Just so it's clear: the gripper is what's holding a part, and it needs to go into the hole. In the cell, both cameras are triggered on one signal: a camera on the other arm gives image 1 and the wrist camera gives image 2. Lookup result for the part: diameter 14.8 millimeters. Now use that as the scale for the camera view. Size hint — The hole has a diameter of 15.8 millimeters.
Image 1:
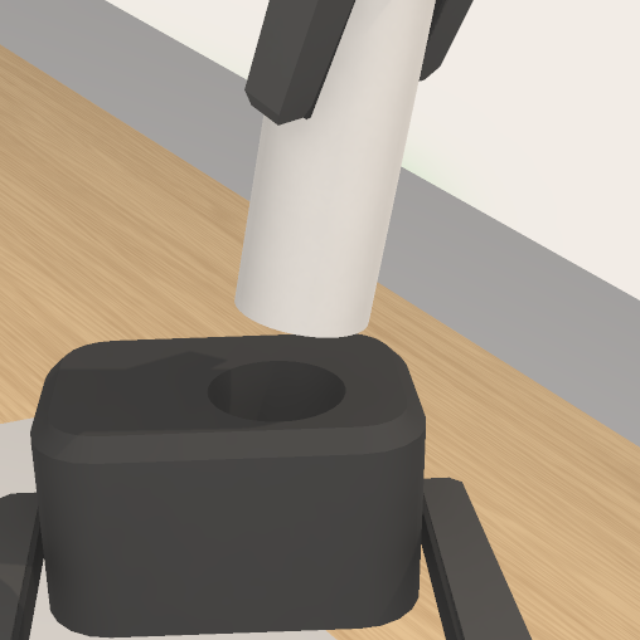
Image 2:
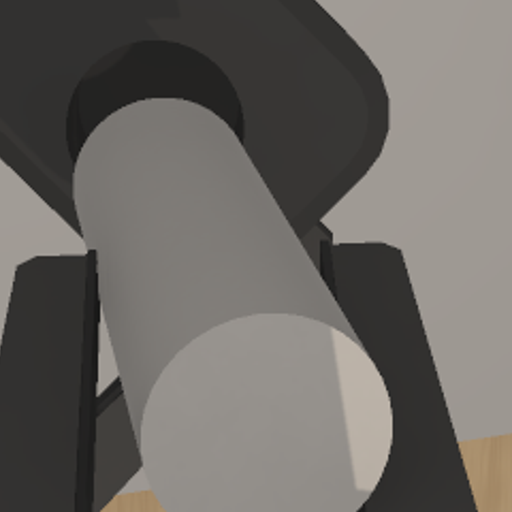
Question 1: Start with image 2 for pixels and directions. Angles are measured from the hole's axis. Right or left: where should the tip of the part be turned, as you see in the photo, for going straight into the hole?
right
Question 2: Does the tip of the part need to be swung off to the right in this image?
Yes.
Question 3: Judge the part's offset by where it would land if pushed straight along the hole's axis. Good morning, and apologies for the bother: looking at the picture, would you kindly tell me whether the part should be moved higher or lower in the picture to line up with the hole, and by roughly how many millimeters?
Higher, by 3.3 mm
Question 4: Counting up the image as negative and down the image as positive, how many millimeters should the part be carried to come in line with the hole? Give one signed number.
-3.3 mm
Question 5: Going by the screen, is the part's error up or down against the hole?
The error is down on the screen.
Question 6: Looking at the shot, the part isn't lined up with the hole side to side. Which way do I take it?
Left
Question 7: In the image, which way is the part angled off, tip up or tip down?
Tip up
